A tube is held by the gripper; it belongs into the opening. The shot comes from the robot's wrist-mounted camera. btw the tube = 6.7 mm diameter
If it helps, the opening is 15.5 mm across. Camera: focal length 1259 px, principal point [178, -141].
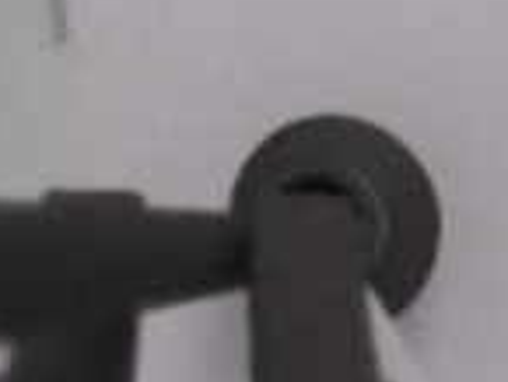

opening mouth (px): [313, 226]
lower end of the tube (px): [350, 240]
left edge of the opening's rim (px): [264, 226]
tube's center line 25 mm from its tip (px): [326, 242]
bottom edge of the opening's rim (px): [315, 278]
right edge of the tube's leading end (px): [373, 240]
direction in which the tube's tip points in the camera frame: [0.25, 0.27, 0.93]
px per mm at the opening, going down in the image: 6.7
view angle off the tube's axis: 7°
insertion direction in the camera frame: [0.20, 0.26, 0.95]

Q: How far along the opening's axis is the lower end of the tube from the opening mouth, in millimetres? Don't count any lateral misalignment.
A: Hard to tell when looking along the axis: probably 0 to 16 mm. A look from the side would help.
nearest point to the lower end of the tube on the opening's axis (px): [308, 227]
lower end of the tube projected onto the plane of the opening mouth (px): [354, 239]

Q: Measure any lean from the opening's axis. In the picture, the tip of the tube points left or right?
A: right

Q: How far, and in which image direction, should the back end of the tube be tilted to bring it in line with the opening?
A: 3° to the right

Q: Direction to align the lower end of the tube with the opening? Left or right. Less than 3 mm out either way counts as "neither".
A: left

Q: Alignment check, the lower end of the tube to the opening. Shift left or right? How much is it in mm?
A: 6 mm left

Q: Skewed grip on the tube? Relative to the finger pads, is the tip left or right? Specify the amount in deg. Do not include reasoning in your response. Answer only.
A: 14° right

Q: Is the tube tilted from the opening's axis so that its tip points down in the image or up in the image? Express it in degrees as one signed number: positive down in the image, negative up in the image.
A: +1

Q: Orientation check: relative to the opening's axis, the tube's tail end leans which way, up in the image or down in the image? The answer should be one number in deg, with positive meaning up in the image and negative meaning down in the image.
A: +1

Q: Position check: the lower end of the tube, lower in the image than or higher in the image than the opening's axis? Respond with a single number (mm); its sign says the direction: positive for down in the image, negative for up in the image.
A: +2

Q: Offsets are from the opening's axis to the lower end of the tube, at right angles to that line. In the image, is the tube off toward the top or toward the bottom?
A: Bottom
